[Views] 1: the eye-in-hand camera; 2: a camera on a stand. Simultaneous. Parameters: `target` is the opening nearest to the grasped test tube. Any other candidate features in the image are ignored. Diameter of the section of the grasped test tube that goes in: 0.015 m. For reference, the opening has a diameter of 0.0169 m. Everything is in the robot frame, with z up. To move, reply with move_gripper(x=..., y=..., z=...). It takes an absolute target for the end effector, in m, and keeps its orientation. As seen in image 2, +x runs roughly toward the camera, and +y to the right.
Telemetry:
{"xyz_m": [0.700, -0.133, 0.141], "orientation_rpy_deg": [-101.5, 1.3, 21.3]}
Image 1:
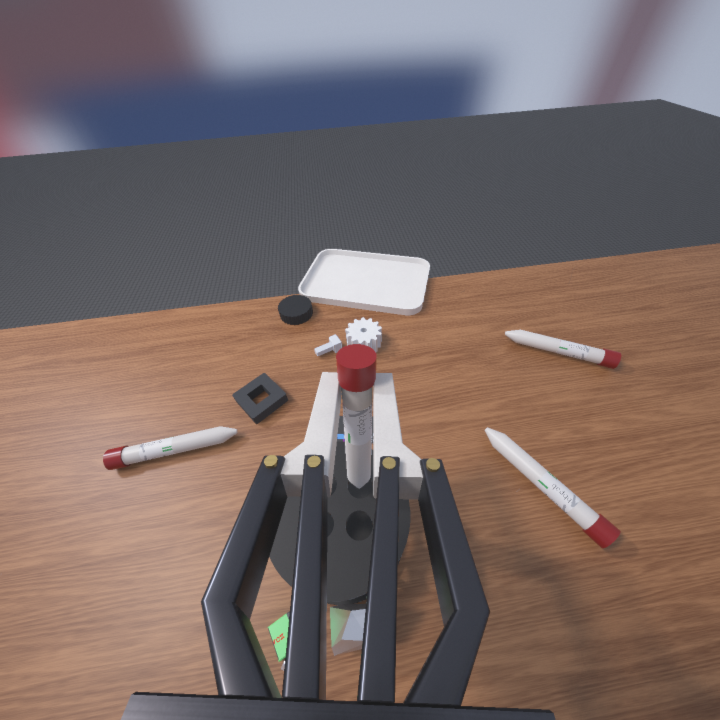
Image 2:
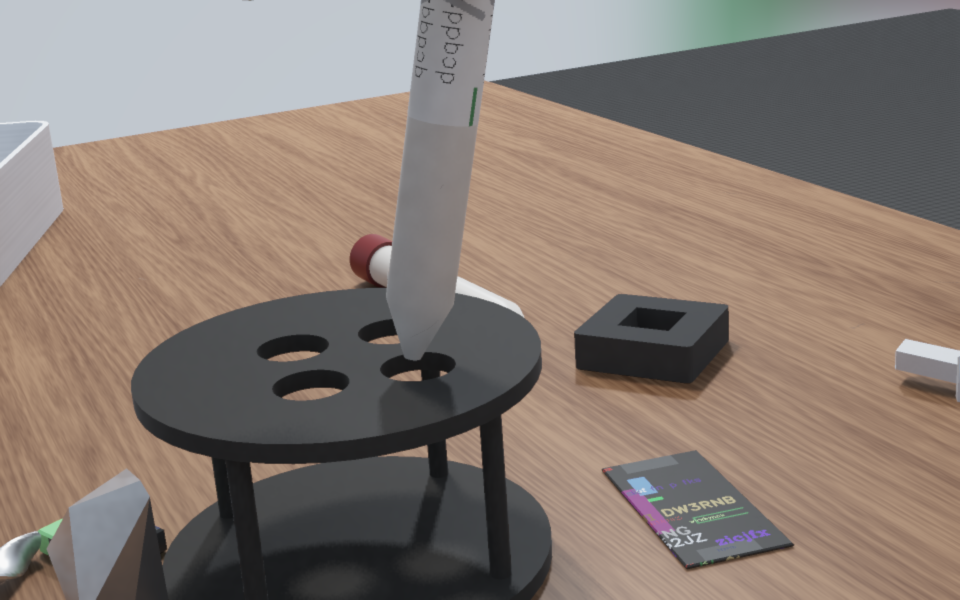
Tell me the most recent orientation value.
[-101.5, 1.3, 21.3]
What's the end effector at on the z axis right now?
0.141
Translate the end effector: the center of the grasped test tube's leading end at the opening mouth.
move_gripper(x=0.700, y=-0.132, z=0.139)
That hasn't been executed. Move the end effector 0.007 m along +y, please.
move_gripper(x=0.700, y=-0.126, z=0.141)
